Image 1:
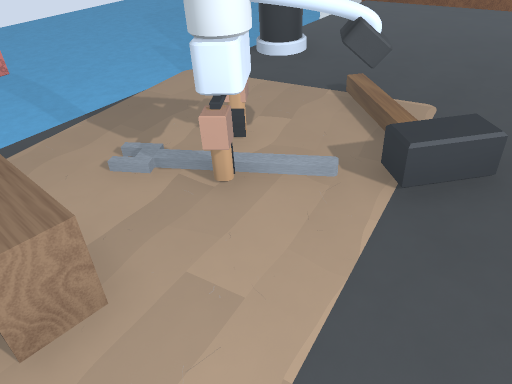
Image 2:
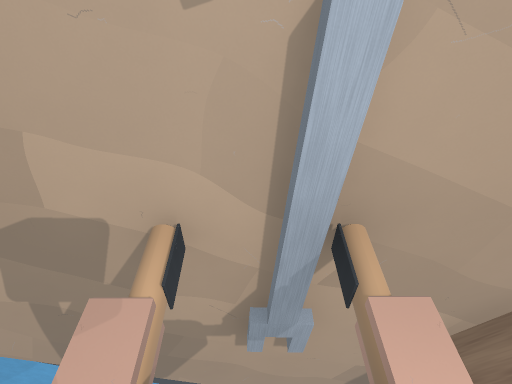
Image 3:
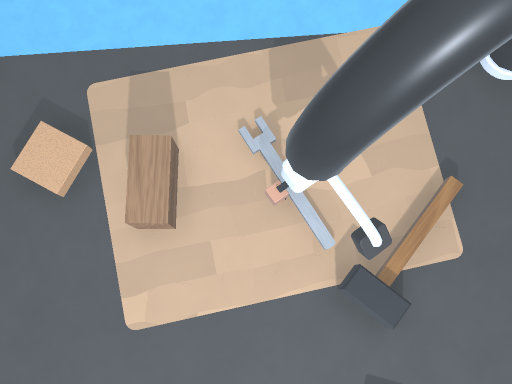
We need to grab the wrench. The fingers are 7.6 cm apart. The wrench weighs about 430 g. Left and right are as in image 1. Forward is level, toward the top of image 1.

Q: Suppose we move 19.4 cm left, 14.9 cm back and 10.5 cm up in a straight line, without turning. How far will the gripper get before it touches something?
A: About 16.2 cm
